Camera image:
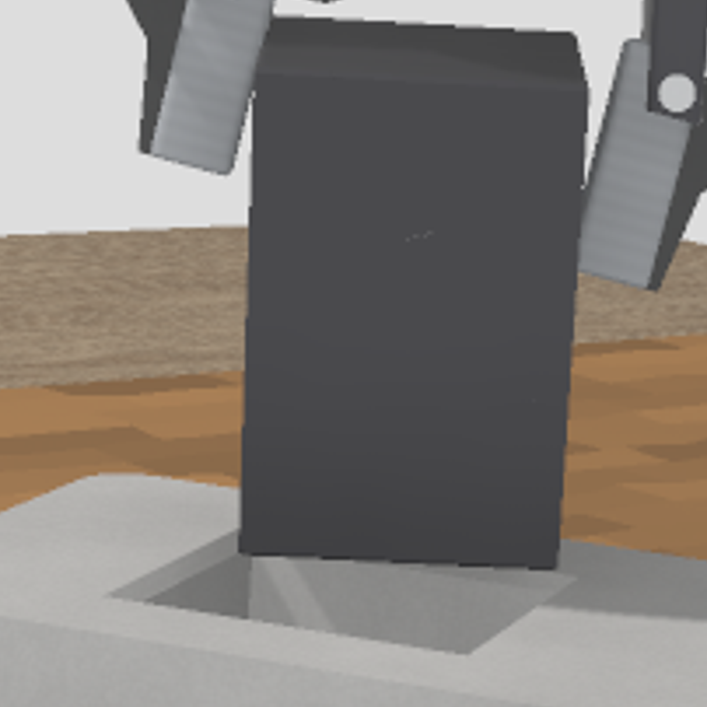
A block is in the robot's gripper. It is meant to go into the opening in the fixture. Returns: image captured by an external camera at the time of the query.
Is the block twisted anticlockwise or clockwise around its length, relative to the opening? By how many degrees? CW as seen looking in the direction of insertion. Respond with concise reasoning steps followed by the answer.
Across its tip, its midline runs from (250,510) to (547,525)
Matched to the opening, that would run from (260,496) to (540,539)
So it's rolled about 19° anticlockwise
Answer: anticlockwise, 19°
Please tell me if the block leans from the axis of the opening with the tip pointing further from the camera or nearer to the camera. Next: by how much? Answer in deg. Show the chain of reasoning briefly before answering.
If it were straight, the block would be seen about 77° from end-on
It's seen about 73° from end-on
Its tail end leans 77 - 73 = 4° nearer to the camera, so its tip points further from the camera
Answer: further, 4°
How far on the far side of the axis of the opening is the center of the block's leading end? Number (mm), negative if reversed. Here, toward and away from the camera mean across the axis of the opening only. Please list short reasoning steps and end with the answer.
Tip at (399,518), opening at (349,586)
Gap along the axis ≈ 4.4 mm
Pushed straight in, it lands at (396,551)
Its miss has a component of 38.4 px further from the camera
Scale that way ≈ 1.84 px/mm
Offset = 38.4 / 1.84 = 20.9 mm
Answer: 20.9
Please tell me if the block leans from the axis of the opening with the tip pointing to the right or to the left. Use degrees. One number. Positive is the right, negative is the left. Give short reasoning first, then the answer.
Tip at (399,518)
50 mm back along its center line: (418,131)
If it were straight, that would be at (428,128)
The difference has a component of 10.4 px to the left
At about 8.03 px/mm, that's 10.4 / 8.03 = 1.3 mm
Its tail end leans asin(1.3 / 50) = 1° that way, so its tip points to the right
Answer: 1
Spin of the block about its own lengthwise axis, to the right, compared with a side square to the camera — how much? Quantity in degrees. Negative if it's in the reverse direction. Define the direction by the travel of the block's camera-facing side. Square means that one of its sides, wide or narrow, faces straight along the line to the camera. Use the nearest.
0
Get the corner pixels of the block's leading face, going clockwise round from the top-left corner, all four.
(256,469), (542,483), (552,570), (243,555)
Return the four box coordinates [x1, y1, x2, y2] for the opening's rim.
[124, 530, 560, 649]
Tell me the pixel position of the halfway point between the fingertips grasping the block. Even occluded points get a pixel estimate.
(399,221)
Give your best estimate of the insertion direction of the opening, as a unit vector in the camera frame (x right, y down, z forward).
[-0.09, 0.95, 0.30]
